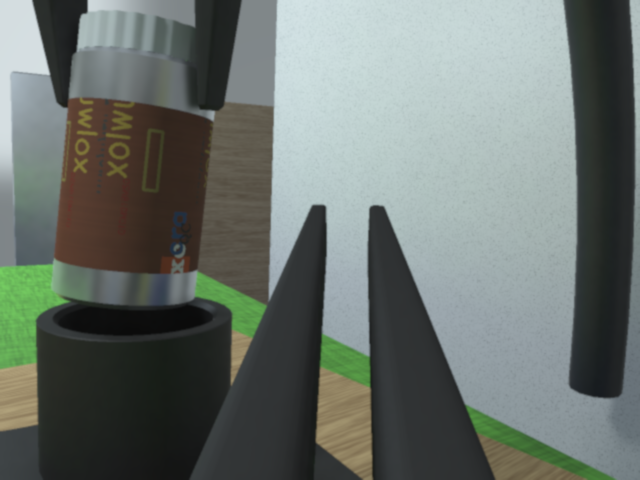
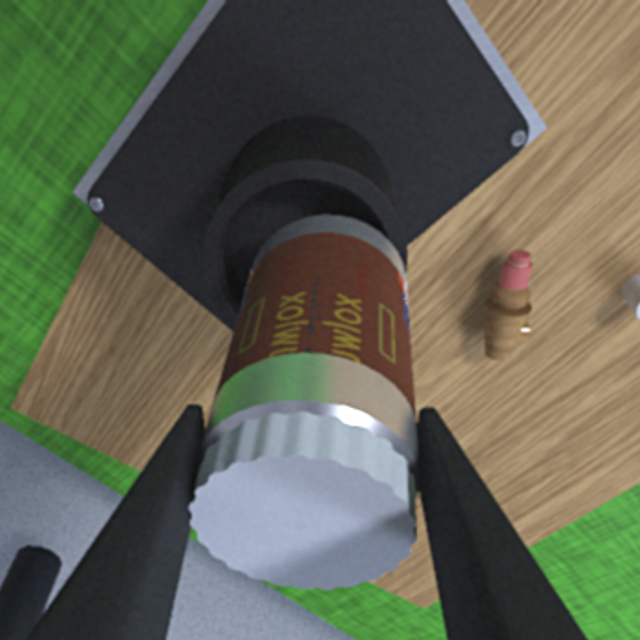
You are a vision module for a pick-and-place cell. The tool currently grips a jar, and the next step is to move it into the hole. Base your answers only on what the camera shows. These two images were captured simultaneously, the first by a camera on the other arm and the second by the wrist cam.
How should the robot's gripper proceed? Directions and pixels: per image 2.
Tilt the jar's rear end 4° to the right and 4° nearer to the camera, pivoting on its leading end. Move the jar 0.0082 m to the left and 0.0044 m nearer to the camera. Then push it straight in.
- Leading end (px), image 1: (125, 296)
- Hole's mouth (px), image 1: (138, 313)
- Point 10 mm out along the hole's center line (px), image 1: (138, 287)
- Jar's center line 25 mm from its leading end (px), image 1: (131, 232)
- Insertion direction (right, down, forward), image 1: [-0.04, 0.99, 0.12]
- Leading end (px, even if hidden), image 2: (327, 287)
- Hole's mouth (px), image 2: (303, 269)
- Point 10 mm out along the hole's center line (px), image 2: (303, 282)
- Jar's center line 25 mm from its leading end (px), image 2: (322, 330)
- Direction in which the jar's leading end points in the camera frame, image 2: [0.12, -0.72, 0.69]
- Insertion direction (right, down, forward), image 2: [0.06, -0.67, 0.74]
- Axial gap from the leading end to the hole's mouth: 0.0050 m
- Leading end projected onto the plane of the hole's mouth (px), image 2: (327, 281)
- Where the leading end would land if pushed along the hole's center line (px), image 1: (125, 308)
